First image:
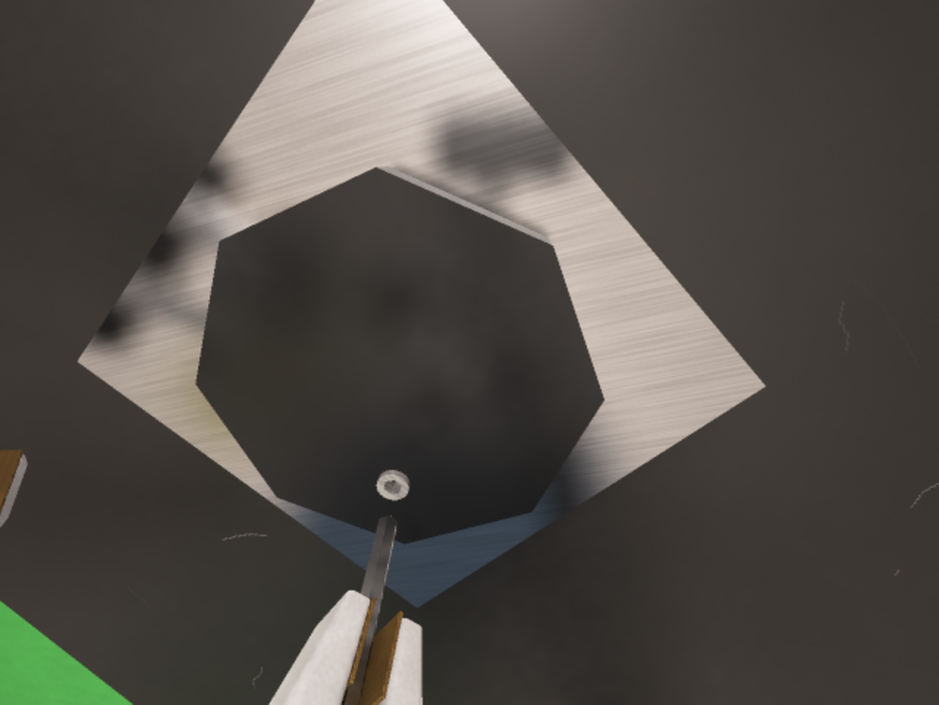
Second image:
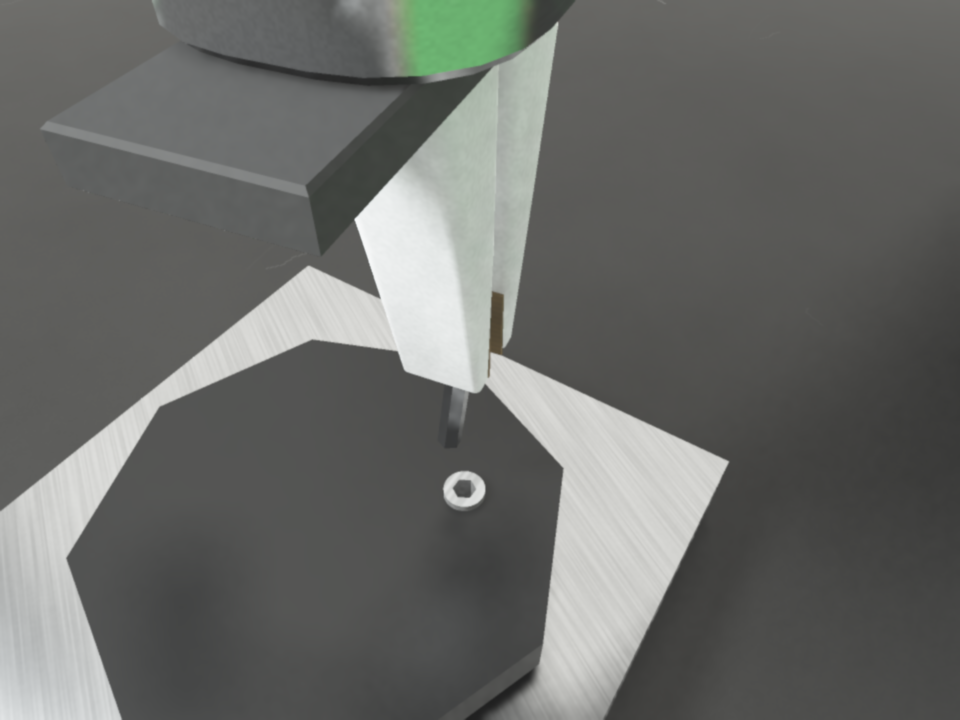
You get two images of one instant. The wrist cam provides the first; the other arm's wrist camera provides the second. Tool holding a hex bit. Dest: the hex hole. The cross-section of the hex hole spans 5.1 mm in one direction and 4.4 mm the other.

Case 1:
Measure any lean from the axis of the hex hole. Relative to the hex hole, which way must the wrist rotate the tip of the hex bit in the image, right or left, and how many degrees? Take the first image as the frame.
Right, 4 degrees
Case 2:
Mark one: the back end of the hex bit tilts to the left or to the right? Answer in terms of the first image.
right
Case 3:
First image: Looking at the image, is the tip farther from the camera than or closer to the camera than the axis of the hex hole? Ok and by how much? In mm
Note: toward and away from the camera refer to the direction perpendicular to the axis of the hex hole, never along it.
Closer, 3.2 mm
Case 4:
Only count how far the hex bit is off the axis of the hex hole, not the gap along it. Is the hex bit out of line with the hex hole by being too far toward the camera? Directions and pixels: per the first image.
Yes
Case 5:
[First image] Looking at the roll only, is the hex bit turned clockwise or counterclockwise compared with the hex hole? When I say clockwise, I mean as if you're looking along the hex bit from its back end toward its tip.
Counterclockwise
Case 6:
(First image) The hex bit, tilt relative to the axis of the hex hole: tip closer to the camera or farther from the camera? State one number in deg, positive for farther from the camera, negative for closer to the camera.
-6
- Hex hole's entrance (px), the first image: (392, 487)
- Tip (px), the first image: (388, 521)
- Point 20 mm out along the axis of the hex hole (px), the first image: (371, 549)
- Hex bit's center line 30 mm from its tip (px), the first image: (354, 668)
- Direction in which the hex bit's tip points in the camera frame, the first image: [0.04, -0.50, 0.86]
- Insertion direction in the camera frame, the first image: [0.08, -0.40, 0.92]
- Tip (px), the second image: (449, 441)
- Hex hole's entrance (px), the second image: (464, 488)
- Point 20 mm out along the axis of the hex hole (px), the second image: (464, 430)
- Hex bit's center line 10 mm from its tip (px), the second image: (454, 406)
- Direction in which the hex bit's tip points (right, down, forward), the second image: [-0.12, 0.72, 0.68]
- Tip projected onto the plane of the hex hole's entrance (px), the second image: (450, 480)
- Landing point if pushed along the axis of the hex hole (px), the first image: (401, 480)
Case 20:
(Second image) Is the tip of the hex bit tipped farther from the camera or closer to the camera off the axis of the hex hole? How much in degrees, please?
Closer, 3°
